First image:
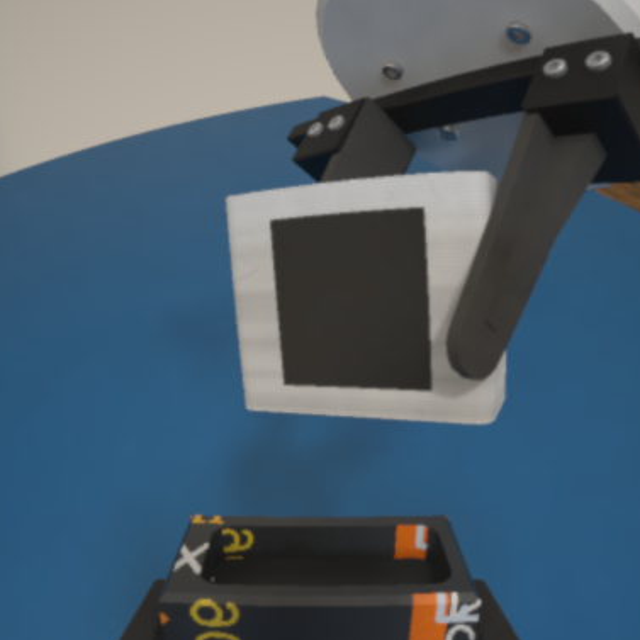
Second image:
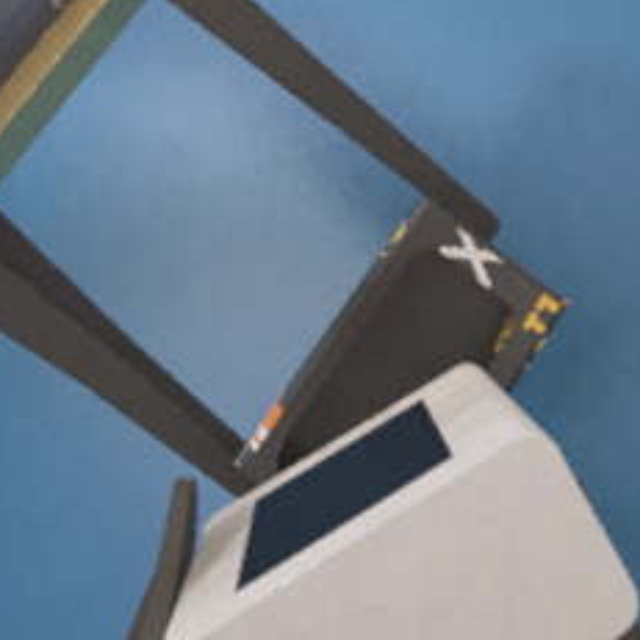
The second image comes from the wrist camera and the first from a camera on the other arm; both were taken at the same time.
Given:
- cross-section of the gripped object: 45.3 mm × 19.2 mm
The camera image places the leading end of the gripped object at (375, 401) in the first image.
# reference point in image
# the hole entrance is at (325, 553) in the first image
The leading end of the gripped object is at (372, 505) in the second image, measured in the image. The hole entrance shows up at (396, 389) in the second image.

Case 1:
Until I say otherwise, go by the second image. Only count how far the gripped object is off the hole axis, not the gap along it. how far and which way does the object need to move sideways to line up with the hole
3.8 mm right
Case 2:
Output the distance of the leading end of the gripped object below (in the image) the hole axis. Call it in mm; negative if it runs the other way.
8.1
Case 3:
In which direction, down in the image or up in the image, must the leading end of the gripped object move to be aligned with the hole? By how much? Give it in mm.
Up, 8.1 mm
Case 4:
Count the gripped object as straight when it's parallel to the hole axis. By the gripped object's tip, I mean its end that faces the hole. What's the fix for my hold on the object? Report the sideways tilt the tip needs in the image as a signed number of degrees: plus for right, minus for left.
5°
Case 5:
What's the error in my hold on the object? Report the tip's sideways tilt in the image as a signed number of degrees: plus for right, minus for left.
-5°
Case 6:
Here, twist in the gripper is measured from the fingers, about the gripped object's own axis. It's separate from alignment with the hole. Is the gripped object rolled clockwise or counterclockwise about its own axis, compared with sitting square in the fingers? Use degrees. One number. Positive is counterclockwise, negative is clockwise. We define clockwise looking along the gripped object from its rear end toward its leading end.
29
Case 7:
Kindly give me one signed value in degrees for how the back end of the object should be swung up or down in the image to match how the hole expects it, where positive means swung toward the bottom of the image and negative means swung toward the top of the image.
+2°
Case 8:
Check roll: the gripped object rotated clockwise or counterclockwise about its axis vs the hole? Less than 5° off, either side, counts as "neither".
Clockwise
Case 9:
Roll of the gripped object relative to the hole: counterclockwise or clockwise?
Clockwise
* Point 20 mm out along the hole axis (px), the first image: (326, 462)
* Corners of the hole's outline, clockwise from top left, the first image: (214, 525), (435, 524), (456, 583), (196, 583)
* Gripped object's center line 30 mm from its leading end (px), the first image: (365, 233)
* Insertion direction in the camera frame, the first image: [0.00, 0.94, 0.35]
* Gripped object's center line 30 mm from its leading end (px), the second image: (389, 604)
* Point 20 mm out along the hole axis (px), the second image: (397, 420)
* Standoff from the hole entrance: 31.0 mm
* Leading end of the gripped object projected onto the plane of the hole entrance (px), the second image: (376, 439)
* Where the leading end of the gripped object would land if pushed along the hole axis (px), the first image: (369, 548)
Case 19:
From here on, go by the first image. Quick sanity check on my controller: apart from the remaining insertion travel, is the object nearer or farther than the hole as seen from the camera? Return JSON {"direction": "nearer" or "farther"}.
{"direction": "farther"}
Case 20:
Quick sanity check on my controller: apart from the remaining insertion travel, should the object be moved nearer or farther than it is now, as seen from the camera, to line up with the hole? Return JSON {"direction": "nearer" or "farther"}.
{"direction": "nearer"}
